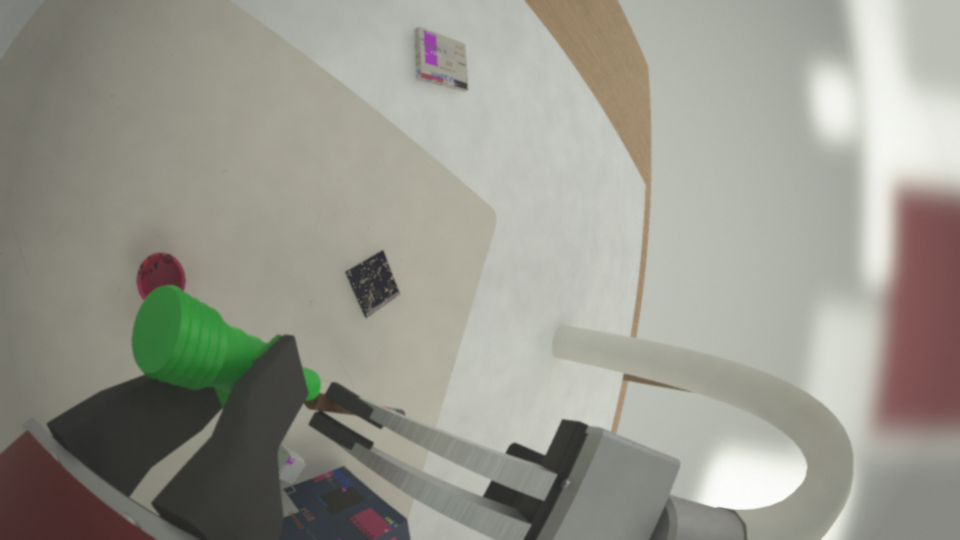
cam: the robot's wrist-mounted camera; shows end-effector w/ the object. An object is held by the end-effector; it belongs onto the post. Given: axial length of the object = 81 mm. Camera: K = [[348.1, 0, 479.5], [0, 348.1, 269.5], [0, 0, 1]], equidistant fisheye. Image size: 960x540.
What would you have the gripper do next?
Move the object 6.1 mm down in the image and 2.0 mm toward the camera. Then guide it straight on.
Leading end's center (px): (307, 384)
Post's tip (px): (311, 400)
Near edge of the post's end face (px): (317, 401)
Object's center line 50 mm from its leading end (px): (231, 359)
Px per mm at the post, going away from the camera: 2.1
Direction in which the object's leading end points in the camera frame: [0.03, 0.42, 0.91]
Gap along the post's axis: 1.8 mm
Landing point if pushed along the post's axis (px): (309, 385)
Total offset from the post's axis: 6.4 mm
